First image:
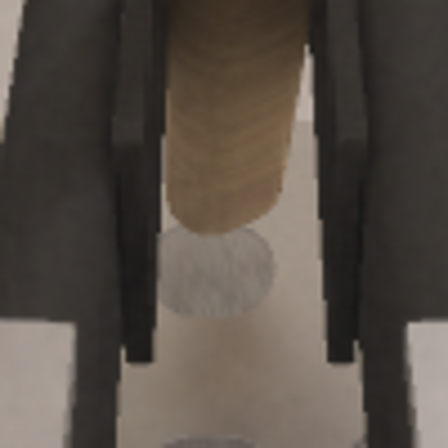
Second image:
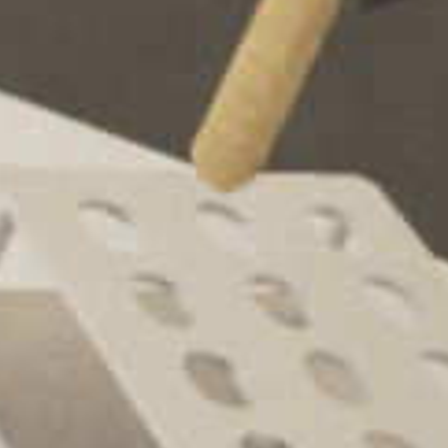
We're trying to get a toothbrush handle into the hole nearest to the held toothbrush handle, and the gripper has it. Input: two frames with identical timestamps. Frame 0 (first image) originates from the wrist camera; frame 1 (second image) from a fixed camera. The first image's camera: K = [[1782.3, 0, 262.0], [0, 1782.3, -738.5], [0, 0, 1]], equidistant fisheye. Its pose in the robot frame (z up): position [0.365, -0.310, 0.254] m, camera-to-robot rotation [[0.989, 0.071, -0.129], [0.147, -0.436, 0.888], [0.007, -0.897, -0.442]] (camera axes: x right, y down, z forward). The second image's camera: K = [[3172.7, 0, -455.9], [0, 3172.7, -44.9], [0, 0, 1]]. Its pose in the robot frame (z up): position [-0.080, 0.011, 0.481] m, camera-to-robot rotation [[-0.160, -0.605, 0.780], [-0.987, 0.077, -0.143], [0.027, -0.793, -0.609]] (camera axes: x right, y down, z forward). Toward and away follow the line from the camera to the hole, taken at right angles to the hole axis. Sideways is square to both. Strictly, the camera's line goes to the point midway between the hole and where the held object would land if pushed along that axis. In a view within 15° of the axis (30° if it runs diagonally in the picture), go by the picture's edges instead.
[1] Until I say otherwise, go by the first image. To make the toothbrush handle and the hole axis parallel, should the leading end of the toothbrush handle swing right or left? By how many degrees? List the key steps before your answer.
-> Leading end at [223, 199]
50 mm back along its center line: [238, 29]
If it were straight, that would be at [218, 27]
The difference has a component of 19.6 px right
At about 11.61 px/mm, that's 19.6 / 11.61 = 1.7 mm
Its rear end leans asin(1.7 / 50) = 2° that way, so its leading end points left
So: 2 deg right
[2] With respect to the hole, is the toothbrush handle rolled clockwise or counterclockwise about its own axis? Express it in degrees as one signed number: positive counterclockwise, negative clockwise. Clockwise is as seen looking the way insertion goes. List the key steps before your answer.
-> Across its leading end, its midline runs from [192, 213] to [254, 185]
Matched to the hole, that would run from [188, 199] to [258, 199]
So it's rolled about 27° counterclockwise
So: 27
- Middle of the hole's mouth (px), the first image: [209, 269]
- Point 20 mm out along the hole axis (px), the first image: [207, 224]
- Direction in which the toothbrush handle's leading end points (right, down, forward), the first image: [-0.04, 0.74, 0.67]
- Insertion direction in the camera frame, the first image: [-0.01, 0.74, 0.67]
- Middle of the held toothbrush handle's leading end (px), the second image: [215, 181]
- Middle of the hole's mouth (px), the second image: [164, 300]
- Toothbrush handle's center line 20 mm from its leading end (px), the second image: [255, 96]
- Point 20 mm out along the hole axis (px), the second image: [204, 221]
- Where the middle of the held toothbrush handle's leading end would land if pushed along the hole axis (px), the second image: [157, 293]
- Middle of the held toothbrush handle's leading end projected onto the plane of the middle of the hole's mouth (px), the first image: [225, 266]
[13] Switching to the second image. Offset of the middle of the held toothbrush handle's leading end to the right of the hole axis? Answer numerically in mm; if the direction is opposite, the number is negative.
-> -1.6
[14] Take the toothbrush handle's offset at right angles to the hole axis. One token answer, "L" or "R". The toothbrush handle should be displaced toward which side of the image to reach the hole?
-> R
